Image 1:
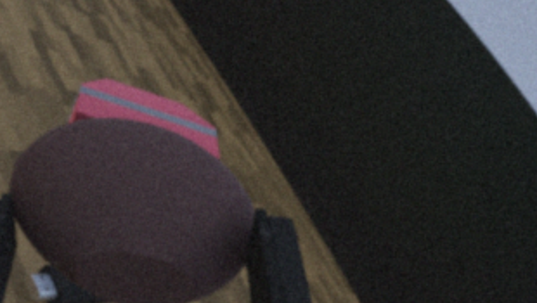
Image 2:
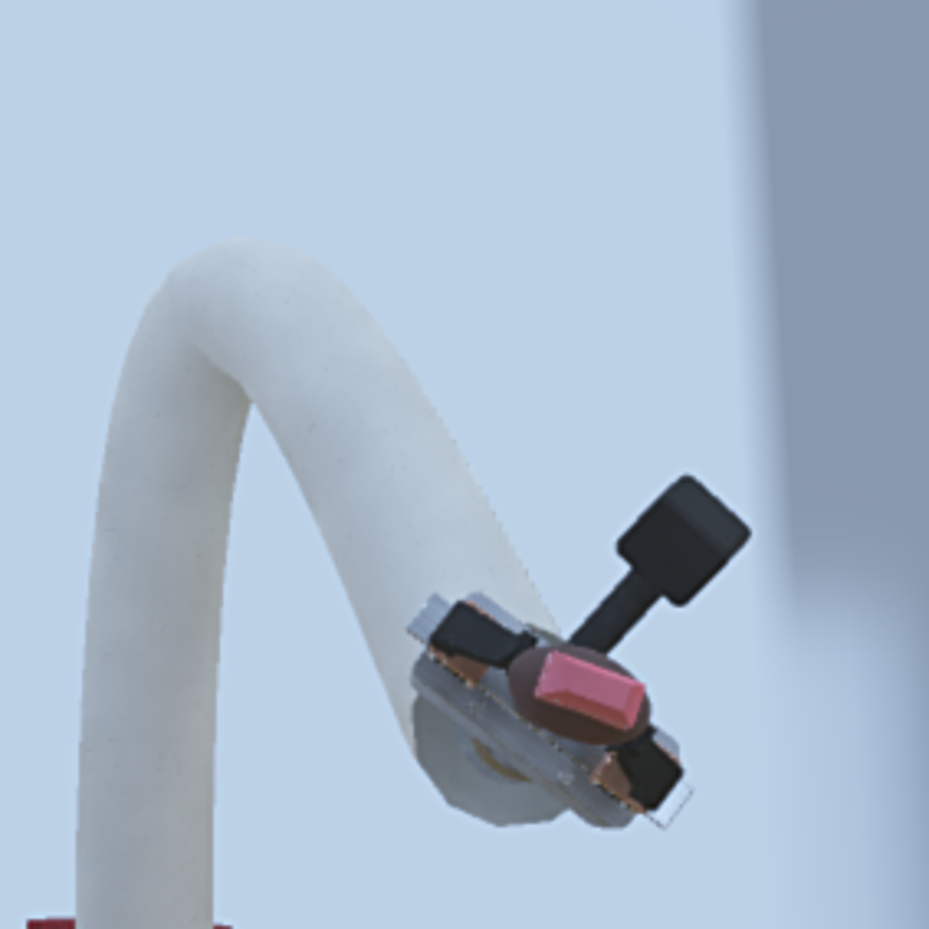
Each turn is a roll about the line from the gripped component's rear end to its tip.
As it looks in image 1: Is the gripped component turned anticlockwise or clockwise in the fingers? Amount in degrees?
clockwise, 17.8 deg

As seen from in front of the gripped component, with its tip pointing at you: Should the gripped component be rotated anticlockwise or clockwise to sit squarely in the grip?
clockwise

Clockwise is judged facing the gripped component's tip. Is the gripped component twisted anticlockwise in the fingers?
yes

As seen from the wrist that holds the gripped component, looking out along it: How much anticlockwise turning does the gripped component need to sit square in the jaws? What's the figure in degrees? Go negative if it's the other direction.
+17.8

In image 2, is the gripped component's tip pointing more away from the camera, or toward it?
toward
